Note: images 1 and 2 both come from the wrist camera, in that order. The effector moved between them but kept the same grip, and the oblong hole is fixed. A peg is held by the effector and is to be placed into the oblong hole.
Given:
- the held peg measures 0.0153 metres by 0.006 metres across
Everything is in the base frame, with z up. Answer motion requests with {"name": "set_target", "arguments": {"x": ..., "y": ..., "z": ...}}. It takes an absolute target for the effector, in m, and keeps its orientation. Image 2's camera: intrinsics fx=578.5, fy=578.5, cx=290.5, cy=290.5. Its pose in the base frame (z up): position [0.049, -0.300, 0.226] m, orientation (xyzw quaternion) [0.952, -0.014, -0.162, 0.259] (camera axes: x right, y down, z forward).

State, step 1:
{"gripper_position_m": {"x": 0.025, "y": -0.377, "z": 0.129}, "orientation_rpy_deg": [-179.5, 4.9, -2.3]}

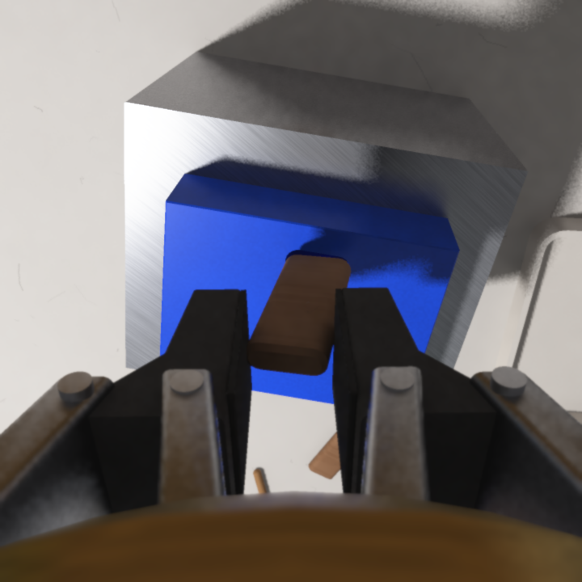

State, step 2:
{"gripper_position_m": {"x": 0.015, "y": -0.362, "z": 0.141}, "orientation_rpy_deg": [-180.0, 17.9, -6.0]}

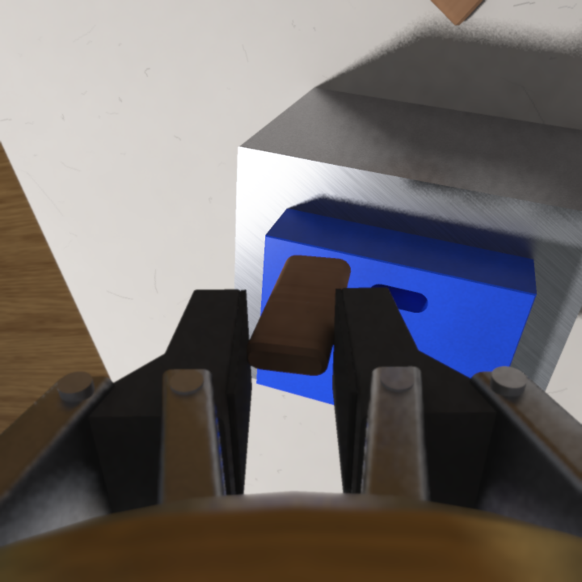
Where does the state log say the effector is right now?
{"x": 0.015, "y": -0.362, "z": 0.141}
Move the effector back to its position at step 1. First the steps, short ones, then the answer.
Now at {"x": 0.015, "y": -0.362, "z": 0.141}
Move by {"x": 0.010, "y": -0.015, "z": -0.012}
x: 0.015 + 0.010 = 0.025
y: -0.362 - 0.015 = -0.377
z: 0.141 - 0.012 = 0.129
Final answer: {"name": "set_target", "arguments": {"x": 0.025, "y": -0.377, "z": 0.129}}
